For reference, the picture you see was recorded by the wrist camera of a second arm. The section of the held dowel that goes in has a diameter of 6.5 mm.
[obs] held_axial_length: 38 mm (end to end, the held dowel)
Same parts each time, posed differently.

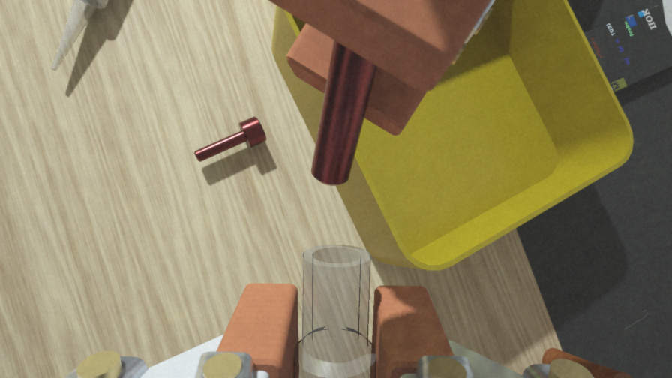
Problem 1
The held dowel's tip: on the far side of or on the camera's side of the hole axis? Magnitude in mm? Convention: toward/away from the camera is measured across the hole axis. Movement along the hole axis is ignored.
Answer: 3.9 mm to the far side

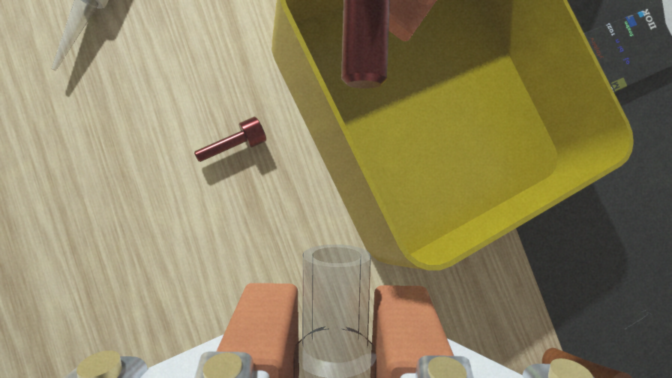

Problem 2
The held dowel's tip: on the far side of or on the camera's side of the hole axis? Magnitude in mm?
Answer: 3.5 mm to the camera's side

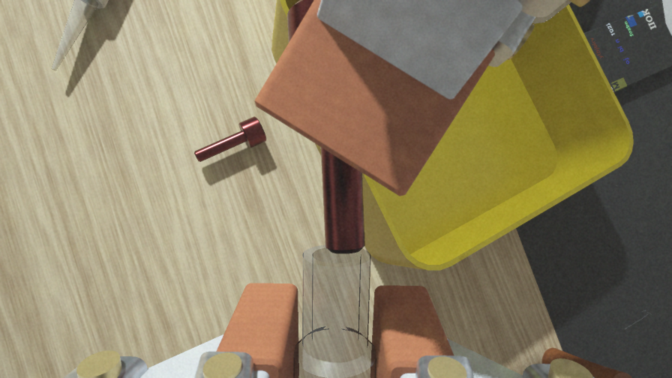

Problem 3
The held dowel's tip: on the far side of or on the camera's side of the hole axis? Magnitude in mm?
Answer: 0.2 mm to the far side
